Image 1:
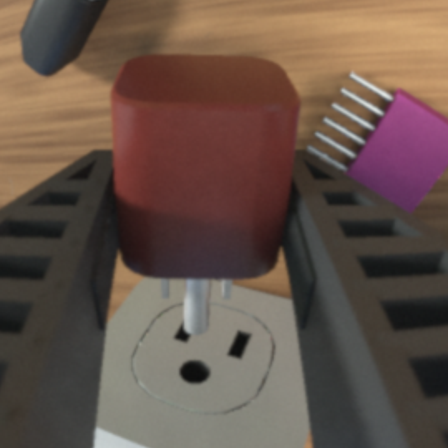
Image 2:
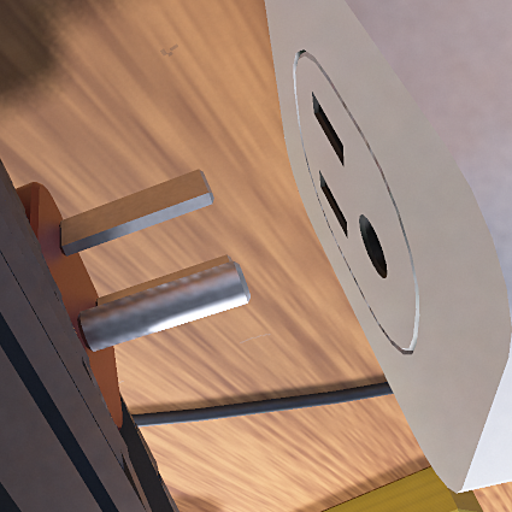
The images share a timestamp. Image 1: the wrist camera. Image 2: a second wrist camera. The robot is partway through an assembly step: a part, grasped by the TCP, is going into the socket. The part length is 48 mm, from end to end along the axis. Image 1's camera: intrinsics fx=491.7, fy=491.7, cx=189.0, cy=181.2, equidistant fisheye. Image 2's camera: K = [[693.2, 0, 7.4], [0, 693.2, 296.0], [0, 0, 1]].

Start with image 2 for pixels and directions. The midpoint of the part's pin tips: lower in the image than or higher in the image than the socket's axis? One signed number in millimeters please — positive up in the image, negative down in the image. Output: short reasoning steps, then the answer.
Tip at (232, 251), socket at (349, 203)
Gap along the axis ≈ 12.4 mm
Pushed straight in, it lands at (347, 213)
Its miss has a component of 8.8 px down in the image
Scale that way ≈ 9.45 px/mm
Offset = 8.8 / 9.45 = 0.9 mm
Answer: -0.9

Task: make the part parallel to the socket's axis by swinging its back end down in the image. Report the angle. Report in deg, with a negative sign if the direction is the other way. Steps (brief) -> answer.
Tip at (232, 251)
20 mm back along its center line: (67, 307)
If it were straight, that would be at (67, 307)
The difference has a component of 0.0 px down in the image
At about 8.31 px/mm, that's 0.0 / 8.31 = 0.0 mm
Its back end leans asin(0.0 / 20) = 0° that way
Answer: 0

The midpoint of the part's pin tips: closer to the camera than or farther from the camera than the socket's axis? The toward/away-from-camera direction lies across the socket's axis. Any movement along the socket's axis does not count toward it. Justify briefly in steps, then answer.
Image 2: tip at (232, 251), socket at (349, 203)
Image 1: tip at (195, 306), socket at (204, 352)
Let g be the gap along the axis, d the offset away from image 2's camera, and s the offset downward in image 2
s ≈ 0.9 mm
In image 2 it looks 12.7 mm out along the axis: 0.98 g + 0.19 d = 12.7
In image 1 it looks -2.4 mm across the axis (right is positive): -0.61 d - 0.79 s = -2.4
Solving: g = 12.4 mm, d = 2.8 mm
Answer: farther

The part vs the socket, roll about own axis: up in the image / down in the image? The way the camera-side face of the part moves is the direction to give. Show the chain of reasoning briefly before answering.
Across its tip, its midline runs from (215, 199) to (247, 299)
Matched to the socket, that would run from (222, 215) to (241, 283)
So it's rolled about 22° up in the image
Answer: up
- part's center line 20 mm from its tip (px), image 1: (199, 227)
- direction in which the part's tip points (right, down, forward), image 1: [-0.02, 0.87, 0.50]
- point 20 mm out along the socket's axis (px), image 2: (163, 266)
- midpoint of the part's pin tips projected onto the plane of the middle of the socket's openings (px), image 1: (194, 346)

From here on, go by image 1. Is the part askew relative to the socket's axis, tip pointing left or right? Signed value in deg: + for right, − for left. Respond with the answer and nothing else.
0
